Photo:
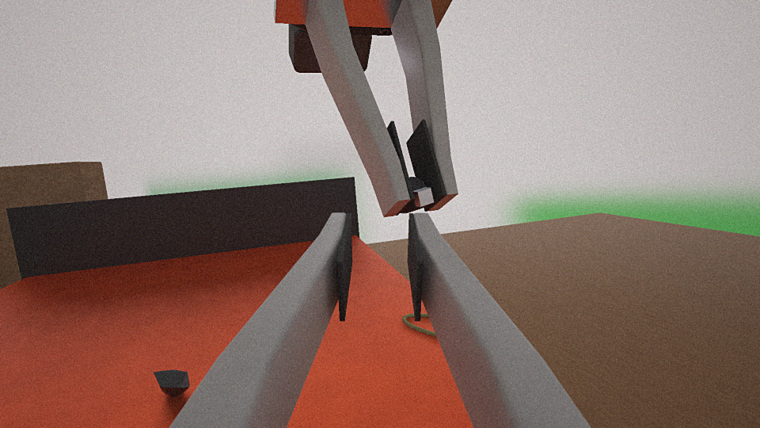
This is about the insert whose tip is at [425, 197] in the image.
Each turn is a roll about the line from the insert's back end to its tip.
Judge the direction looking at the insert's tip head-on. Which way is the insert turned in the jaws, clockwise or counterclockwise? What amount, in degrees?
10.2° counterclockwise

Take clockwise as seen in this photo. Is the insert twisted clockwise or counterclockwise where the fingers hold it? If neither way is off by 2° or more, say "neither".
Counterclockwise

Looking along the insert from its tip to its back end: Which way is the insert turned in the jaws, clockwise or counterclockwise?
Counterclockwise

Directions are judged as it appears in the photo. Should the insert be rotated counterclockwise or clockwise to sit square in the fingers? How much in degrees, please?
10.2° clockwise

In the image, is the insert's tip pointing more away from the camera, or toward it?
Toward
